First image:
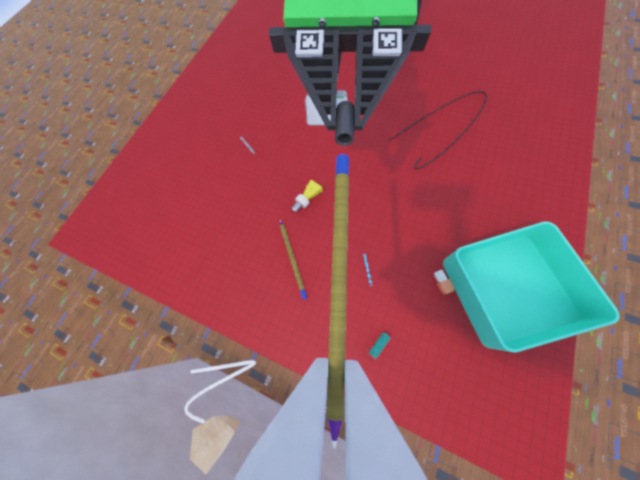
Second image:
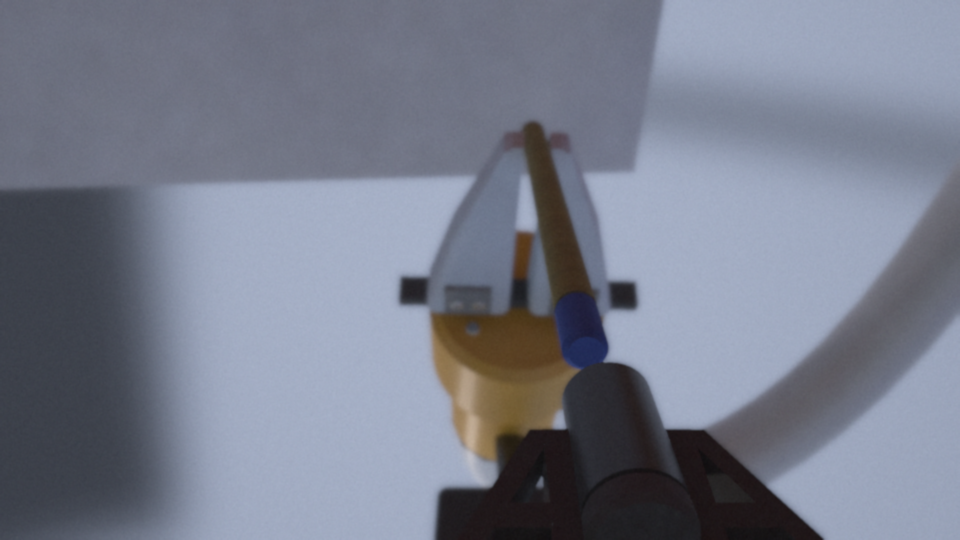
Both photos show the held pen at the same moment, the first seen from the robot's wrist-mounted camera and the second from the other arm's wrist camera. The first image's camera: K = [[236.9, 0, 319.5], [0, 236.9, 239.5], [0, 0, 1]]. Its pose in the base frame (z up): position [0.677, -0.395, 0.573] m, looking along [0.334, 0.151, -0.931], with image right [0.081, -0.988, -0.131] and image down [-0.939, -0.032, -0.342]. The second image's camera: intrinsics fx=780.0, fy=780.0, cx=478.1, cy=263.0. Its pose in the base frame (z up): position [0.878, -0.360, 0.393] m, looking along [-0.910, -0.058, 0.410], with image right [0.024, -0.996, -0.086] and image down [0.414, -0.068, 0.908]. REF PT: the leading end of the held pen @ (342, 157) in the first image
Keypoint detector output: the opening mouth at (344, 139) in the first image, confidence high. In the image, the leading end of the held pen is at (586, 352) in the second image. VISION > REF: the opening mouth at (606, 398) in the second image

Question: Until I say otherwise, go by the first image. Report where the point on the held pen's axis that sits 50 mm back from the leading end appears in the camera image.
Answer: (340, 233)
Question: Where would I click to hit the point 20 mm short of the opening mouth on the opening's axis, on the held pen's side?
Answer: (343, 165)
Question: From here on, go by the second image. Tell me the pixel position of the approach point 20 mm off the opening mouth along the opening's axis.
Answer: (587, 328)
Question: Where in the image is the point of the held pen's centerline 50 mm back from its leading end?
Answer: (556, 232)
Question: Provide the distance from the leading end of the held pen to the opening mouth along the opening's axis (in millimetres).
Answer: 15.0 mm
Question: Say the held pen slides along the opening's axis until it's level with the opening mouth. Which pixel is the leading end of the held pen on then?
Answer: (599, 407)
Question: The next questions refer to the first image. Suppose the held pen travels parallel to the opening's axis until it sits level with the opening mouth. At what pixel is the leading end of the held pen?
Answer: (343, 137)
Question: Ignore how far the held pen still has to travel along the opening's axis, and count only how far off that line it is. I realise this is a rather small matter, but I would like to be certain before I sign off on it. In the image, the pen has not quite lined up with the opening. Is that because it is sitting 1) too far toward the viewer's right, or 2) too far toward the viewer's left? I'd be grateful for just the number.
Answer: 2
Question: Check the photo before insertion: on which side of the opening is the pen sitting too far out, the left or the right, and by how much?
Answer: The left, 0.7 mm
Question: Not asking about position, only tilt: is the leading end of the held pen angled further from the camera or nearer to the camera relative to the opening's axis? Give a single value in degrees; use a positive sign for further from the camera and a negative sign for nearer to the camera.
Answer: 0
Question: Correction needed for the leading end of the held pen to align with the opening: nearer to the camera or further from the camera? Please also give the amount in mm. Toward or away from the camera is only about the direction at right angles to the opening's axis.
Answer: Further, 1.5 mm
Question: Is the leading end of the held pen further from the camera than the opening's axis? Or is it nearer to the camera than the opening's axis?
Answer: Nearer
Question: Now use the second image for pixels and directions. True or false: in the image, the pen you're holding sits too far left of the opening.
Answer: True
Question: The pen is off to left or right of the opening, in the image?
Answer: Left
